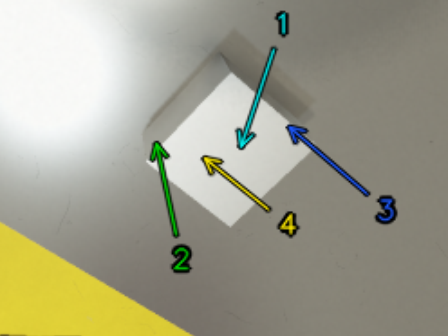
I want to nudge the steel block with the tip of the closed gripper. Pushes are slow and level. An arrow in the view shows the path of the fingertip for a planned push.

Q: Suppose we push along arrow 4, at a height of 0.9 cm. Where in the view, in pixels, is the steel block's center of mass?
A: (224, 139)

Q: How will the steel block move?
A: It slides, and turns clockwise by about 40° (seen from above).
